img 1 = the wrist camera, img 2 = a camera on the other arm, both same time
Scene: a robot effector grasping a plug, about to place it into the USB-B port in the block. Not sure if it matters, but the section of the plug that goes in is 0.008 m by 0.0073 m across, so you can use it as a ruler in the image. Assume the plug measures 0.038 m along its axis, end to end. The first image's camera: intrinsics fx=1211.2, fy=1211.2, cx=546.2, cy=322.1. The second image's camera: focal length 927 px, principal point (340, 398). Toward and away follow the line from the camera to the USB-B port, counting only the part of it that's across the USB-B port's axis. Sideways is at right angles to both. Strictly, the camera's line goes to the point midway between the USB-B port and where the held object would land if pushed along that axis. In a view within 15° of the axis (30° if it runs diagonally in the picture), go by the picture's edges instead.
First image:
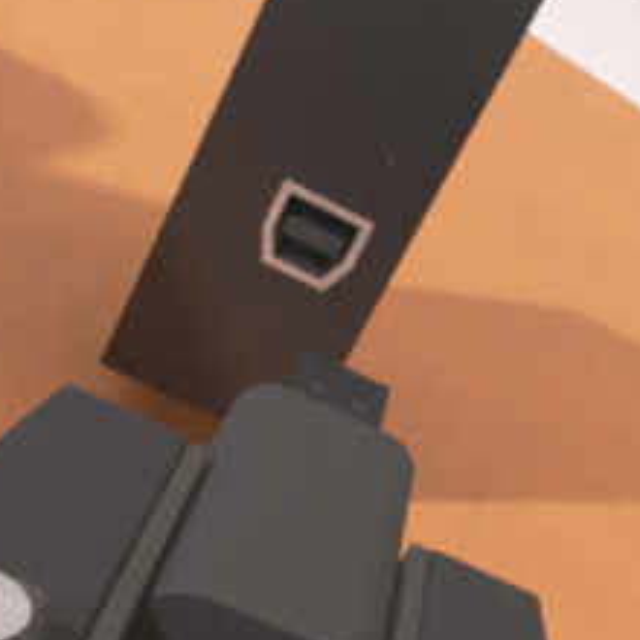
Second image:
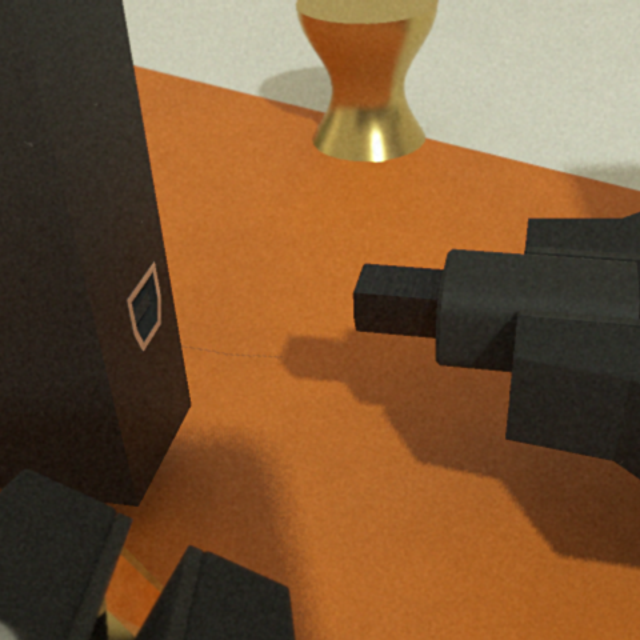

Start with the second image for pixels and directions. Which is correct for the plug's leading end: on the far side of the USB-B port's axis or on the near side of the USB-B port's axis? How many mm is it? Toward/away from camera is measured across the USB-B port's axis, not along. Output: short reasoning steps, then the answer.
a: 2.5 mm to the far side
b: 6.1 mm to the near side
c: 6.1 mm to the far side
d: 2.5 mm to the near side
The second image: leading end at (358, 299), USB-B port at (146, 309)
The first image: leading end at (331, 399), USB-B port at (311, 239)
Let g be the gap along the axis, d the offset away from the second image's camera, and s the offset downward in the second image
s ≈ -4.1 mm
In the second image it looks 29.5 mm out along the axis: 0.92 g + 0.38 d + 0.01 s = 29.5
In the first image it looks 7.4 mm across the axis (right is positive): 0.82 d - 0.58 s = 7.4
Solving: g = 29.6 mm, d = 6.1 mm
=> c
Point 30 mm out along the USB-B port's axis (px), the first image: (251, 364)
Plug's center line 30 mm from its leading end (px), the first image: (258, 621)
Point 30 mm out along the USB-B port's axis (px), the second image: (352, 327)
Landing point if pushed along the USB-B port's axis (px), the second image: (164, 282)
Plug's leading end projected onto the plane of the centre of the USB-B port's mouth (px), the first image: (373, 271)
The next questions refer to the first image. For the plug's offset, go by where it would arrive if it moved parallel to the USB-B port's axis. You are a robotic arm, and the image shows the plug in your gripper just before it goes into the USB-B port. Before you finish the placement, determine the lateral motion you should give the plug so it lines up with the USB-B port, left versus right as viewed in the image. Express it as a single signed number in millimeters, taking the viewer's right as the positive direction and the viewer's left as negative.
-7.4 mm
